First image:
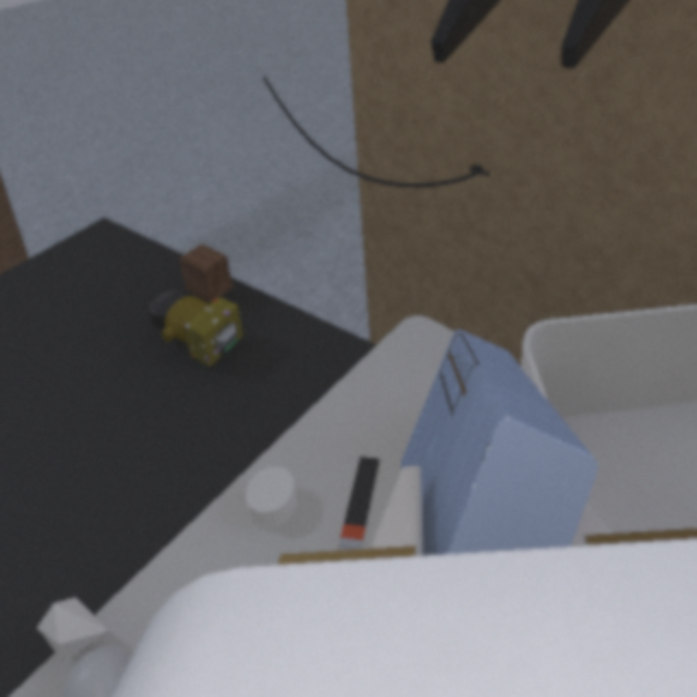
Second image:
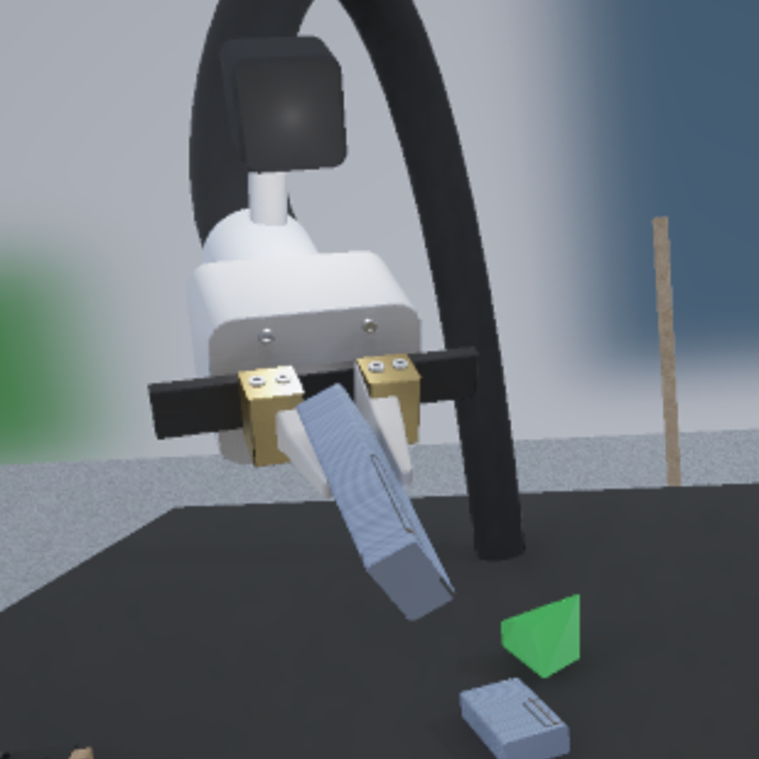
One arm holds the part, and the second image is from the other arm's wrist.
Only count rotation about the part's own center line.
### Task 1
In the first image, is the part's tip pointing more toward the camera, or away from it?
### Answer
away

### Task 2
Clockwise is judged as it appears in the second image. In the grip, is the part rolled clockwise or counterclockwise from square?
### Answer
counterclockwise

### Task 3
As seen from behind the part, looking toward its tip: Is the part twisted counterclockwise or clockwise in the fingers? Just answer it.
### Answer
clockwise
